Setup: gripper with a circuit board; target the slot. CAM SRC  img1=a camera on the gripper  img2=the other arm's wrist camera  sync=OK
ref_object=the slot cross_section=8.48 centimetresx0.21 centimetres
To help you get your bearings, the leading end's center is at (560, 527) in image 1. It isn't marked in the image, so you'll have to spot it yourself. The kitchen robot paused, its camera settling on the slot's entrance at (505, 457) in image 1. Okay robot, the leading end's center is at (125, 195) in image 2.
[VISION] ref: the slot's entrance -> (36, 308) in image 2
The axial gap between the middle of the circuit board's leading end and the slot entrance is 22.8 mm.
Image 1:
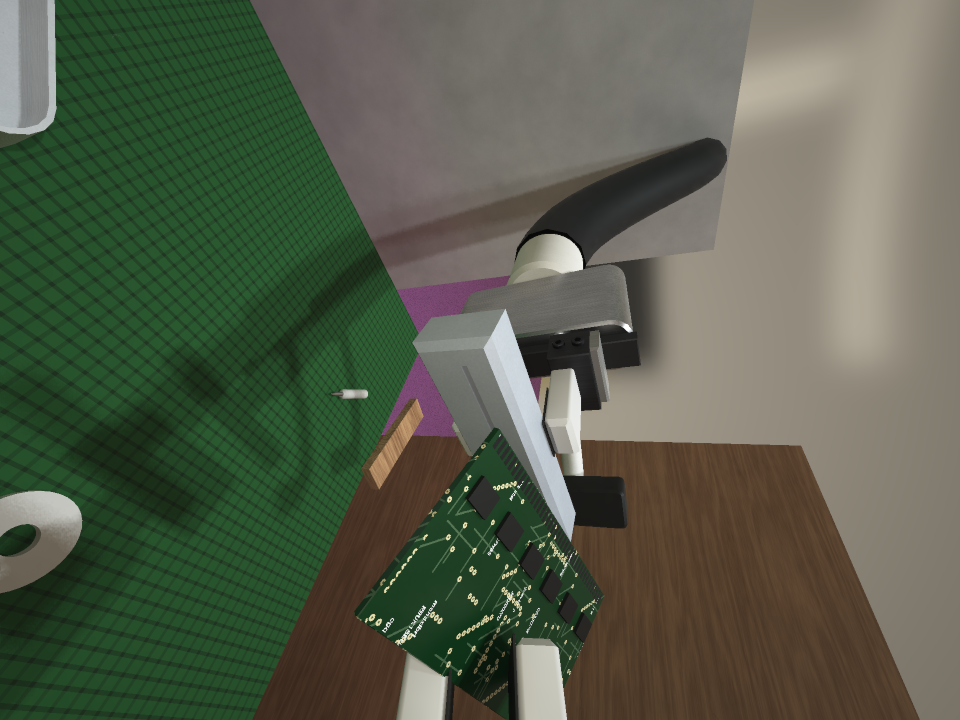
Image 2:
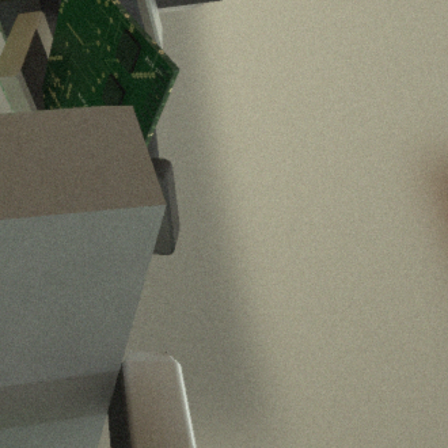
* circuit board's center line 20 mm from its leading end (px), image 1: (522, 595)
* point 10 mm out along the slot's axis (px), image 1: (497, 481)
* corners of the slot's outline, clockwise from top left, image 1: (462, 370), (468, 369), (536, 519), (531, 518)
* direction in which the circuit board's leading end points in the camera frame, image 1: [0.58, -0.65, 0.48]
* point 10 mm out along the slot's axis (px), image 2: (31, 256)
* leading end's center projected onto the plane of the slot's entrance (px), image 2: (154, 298)
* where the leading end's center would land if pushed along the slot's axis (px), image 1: (573, 460)
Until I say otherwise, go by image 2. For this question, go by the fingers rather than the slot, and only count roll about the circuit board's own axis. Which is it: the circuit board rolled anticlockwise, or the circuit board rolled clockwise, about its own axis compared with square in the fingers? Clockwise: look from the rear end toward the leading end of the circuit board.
anticlockwise
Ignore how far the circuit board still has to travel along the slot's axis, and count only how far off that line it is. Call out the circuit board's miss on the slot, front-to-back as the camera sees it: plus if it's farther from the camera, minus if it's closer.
+5 mm
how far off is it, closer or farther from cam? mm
farther, 5 mm
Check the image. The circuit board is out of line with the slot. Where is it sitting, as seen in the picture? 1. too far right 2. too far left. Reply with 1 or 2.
1
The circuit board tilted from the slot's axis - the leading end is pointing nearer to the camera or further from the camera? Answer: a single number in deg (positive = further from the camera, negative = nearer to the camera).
6
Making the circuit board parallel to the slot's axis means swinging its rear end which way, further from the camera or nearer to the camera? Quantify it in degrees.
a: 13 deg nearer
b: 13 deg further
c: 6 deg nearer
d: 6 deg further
d
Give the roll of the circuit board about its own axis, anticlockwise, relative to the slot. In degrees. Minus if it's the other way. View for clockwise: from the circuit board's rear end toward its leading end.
7
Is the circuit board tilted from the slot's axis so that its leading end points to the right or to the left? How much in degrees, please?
18 deg right
